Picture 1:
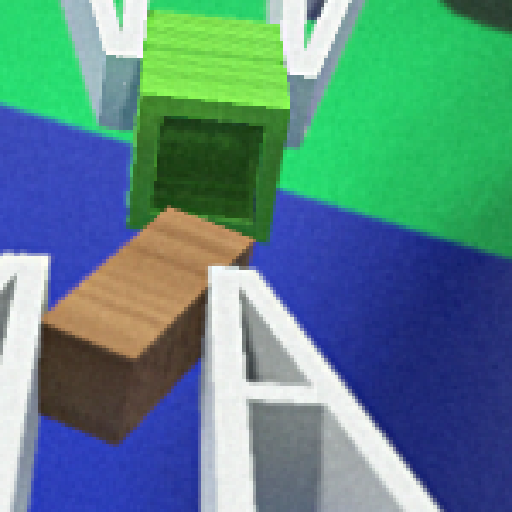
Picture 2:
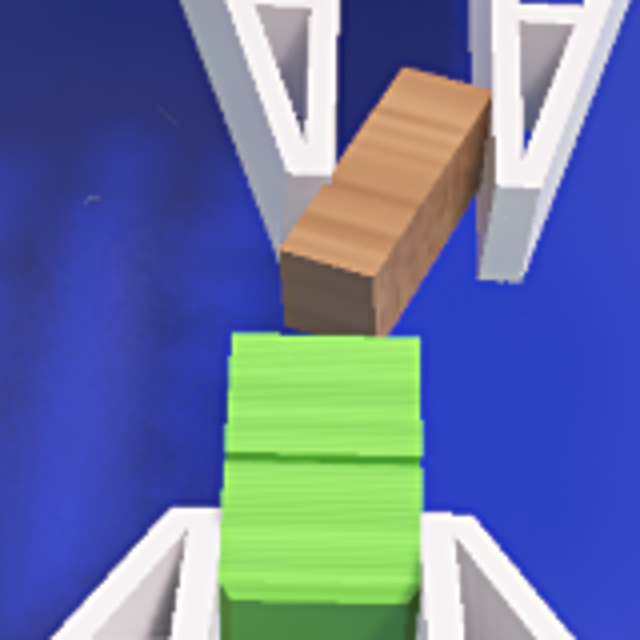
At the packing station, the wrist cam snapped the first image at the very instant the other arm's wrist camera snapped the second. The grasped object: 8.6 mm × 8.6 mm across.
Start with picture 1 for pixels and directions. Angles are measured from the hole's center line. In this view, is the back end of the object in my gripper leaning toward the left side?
Yes

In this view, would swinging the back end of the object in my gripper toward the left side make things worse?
Yes

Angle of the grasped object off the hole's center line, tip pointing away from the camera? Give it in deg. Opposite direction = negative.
3

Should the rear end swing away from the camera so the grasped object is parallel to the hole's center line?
yes
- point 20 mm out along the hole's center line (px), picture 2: [329, 217]
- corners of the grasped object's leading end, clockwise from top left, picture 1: [169, 206], [255, 239], [236, 321], [153, 288]

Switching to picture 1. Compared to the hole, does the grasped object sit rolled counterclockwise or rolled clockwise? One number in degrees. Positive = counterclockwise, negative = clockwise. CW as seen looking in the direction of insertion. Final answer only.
-4

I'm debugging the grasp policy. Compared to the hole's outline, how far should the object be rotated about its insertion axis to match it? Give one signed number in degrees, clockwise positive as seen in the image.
-4°
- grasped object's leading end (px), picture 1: [203, 264]
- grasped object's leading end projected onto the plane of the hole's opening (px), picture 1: [202, 200]
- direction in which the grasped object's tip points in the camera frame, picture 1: [0.43, -0.48, 0.77]
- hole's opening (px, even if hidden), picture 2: [324, 399]
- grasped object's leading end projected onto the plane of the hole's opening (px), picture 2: [324, 426]
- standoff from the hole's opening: 13.5 mm
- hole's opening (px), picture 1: [206, 170]

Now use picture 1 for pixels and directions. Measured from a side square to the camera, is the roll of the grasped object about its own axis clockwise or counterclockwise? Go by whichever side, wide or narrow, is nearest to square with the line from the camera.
counterclockwise
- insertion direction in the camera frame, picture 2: [-0.03, 0.85, -0.53]
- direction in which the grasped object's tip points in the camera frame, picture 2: [-0.44, 0.76, -0.48]

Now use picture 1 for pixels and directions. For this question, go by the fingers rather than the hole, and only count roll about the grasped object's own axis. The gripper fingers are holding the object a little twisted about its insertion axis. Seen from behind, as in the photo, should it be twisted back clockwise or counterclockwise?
Counterclockwise

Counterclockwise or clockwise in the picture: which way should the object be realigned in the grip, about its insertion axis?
counterclockwise
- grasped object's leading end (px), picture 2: [328, 302]

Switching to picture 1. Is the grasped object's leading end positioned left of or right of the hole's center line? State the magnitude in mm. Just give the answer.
left, 0.5 mm

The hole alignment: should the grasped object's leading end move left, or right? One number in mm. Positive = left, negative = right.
-0.5

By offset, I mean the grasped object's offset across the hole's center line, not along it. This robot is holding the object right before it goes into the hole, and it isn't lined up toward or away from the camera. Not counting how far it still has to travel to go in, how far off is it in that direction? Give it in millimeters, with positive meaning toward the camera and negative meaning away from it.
-3.1 mm

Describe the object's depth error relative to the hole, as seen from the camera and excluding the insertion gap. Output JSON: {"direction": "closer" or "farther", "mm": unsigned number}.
{"direction": "farther", "mm": 3.1}
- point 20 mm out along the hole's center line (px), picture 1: [209, 266]
